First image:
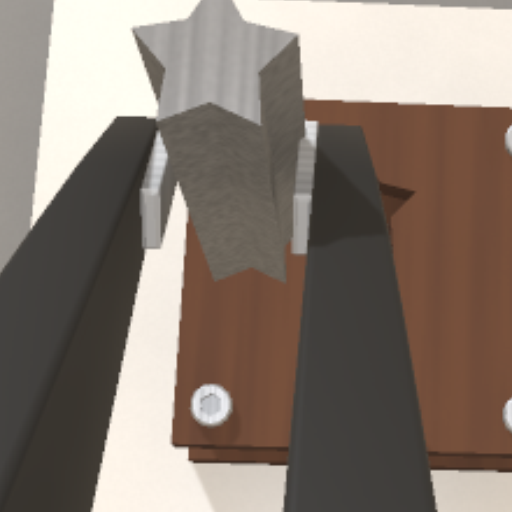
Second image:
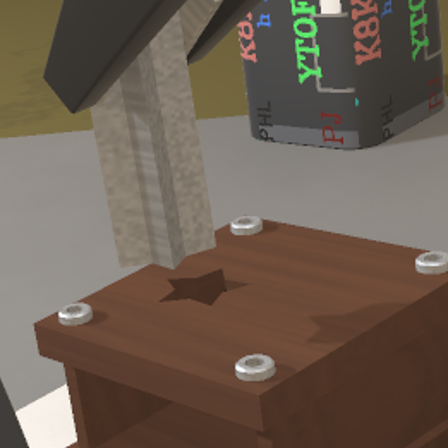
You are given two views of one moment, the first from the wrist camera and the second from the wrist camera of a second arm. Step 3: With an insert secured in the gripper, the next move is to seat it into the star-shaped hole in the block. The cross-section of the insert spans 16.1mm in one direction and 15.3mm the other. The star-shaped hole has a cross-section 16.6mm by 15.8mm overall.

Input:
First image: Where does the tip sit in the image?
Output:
(253, 234)
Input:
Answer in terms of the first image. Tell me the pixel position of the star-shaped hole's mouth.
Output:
(360, 206)
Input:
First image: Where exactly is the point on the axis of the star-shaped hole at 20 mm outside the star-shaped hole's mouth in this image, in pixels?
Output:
(364, 170)
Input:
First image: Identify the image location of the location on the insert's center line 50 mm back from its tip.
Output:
(226, 116)
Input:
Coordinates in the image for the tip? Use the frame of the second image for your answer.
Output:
(165, 252)
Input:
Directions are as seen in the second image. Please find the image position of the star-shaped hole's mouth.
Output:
(201, 287)
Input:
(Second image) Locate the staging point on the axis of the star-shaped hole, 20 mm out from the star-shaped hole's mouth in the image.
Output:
(187, 183)
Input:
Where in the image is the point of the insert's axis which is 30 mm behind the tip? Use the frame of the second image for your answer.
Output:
(135, 78)
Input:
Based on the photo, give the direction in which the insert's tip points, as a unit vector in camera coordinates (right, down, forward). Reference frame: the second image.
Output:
[0.23, 0.90, 0.37]
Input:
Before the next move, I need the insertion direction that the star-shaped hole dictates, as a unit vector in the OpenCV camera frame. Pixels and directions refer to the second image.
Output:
[0.21, 0.90, 0.38]
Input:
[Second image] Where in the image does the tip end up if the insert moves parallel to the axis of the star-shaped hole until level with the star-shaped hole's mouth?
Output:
(176, 329)
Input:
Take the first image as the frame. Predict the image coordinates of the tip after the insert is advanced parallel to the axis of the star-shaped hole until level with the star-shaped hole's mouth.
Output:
(258, 257)
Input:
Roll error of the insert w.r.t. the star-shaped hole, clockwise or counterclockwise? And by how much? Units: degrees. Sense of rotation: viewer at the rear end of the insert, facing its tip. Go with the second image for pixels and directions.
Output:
0 degrees
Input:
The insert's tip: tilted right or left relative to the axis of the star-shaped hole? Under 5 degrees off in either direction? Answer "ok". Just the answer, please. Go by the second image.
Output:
ok
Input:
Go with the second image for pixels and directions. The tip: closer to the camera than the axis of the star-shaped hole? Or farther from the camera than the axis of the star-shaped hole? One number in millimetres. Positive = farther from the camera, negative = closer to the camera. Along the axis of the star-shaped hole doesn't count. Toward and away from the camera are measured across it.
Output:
-16.4
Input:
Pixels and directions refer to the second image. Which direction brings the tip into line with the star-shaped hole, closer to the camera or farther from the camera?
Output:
Farther
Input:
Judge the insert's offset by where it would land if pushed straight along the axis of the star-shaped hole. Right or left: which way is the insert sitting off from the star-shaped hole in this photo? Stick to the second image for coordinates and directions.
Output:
left
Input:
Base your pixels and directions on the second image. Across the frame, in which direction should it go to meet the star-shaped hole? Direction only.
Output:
right
